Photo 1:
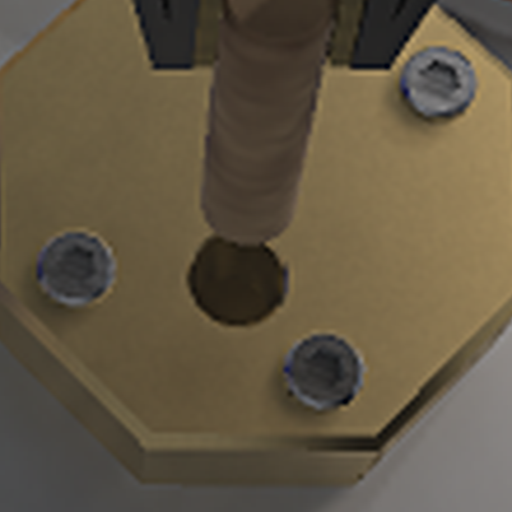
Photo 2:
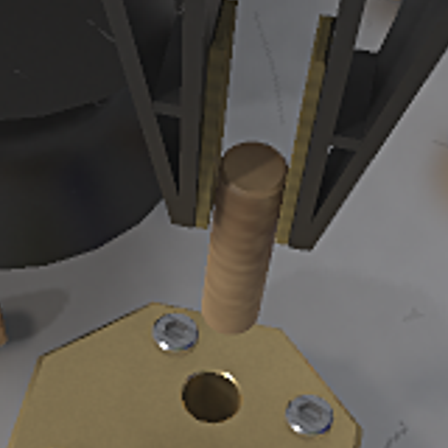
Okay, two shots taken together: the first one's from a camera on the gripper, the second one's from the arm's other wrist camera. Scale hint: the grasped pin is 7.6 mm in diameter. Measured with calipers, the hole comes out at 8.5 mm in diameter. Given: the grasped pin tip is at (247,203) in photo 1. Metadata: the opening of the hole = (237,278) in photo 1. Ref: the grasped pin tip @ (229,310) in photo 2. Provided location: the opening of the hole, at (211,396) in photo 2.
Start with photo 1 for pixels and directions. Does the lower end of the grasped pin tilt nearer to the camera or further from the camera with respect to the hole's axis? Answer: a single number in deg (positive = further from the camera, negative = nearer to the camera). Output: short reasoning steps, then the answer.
If it were straight, the grasped pin would be seen about 18° from end-on
It's seen about 24° from end-on
Its top leans 24 - 18 = 6° further from the camera, so its lower end points nearer to the camera
Answer: -6
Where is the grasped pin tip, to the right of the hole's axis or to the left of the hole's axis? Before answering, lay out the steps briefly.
Lower end at (247,203), hole at (237,278)
Gap along the axis ≈ 21.9 mm
Pushed straight in, it lands at (229,277)
Its miss has a component of 7.3 px to the left
Scale that way ≈ 11.38 px/mm
Offset = 7.3 / 11.38 = 0.6 mm
Answer: left
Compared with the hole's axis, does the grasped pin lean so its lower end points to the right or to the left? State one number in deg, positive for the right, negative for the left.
2
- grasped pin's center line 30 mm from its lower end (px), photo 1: (275,15)
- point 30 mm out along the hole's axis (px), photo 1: (264,172)
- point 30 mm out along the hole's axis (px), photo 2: (231,272)
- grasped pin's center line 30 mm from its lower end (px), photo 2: (251,181)
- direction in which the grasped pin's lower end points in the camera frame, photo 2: [-0.02, 0.50, 0.87]
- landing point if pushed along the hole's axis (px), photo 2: (215,397)
